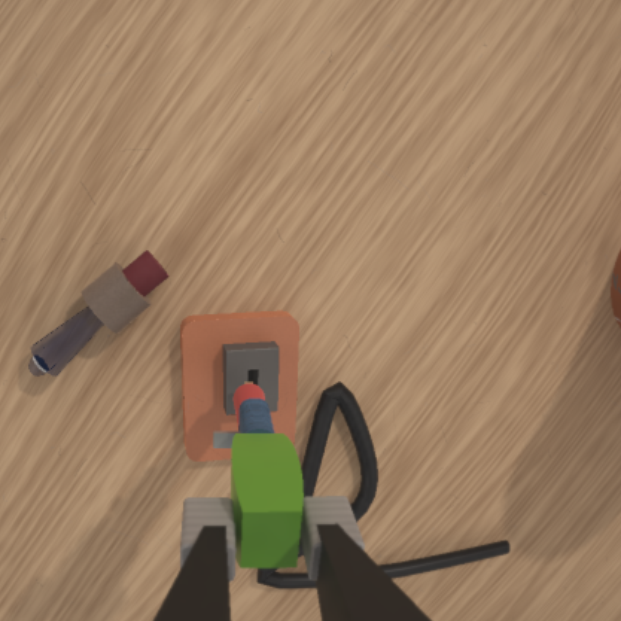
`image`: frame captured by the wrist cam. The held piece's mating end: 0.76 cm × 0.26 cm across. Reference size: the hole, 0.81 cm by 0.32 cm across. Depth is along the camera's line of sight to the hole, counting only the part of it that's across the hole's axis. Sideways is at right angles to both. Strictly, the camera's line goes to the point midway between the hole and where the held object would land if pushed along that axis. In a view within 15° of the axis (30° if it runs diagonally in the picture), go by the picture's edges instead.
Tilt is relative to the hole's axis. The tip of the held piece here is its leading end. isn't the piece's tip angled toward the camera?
no

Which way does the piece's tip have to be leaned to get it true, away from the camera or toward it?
Toward

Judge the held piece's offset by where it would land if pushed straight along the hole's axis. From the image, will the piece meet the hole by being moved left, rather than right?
No

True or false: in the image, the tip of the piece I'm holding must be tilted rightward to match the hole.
False

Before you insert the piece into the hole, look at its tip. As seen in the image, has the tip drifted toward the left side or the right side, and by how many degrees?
The right side, 7 degrees
